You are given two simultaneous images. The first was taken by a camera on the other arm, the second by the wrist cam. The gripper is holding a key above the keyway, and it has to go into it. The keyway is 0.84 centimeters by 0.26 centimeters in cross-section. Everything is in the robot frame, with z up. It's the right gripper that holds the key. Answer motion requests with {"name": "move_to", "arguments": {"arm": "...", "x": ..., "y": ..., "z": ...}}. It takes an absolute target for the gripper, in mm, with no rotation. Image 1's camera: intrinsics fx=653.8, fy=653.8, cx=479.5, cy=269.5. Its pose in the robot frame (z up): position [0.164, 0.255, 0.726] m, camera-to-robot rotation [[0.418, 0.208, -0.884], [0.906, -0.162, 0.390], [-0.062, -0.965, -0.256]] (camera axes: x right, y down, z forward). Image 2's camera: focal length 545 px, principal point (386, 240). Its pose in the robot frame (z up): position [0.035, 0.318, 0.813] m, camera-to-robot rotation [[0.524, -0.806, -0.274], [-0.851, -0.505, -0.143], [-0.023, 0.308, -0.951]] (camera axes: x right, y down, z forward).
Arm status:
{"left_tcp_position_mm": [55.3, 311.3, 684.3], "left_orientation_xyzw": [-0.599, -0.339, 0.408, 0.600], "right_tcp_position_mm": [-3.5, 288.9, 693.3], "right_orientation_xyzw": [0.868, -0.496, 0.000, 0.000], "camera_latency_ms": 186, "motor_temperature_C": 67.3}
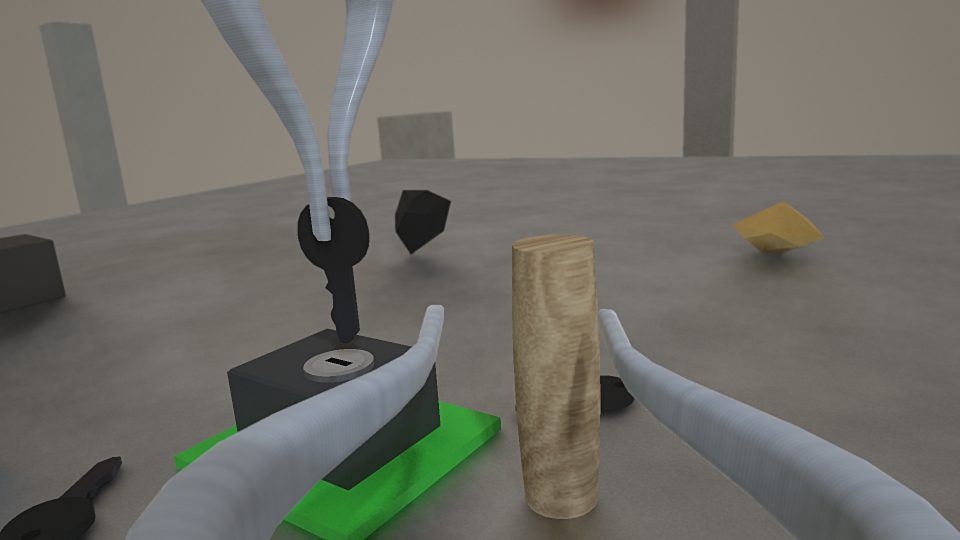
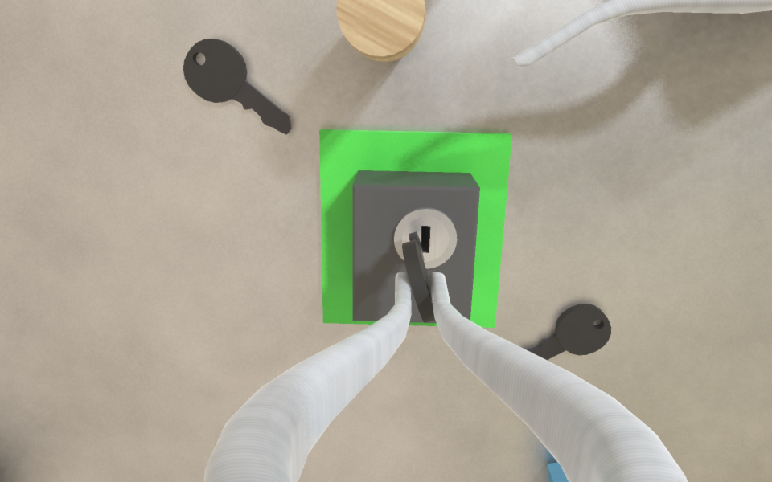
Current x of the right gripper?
-3.5

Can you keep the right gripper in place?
{"name": "move_to", "arguments": {"arm": "right", "x": -3.5, "y": 288.9, "z": 693.3}}

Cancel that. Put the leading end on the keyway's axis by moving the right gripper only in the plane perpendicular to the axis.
{"name": "move_to", "arguments": {"arm": "right", "x": -2.7, "y": 286.1, "z": 693.3}}

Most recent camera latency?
186 ms
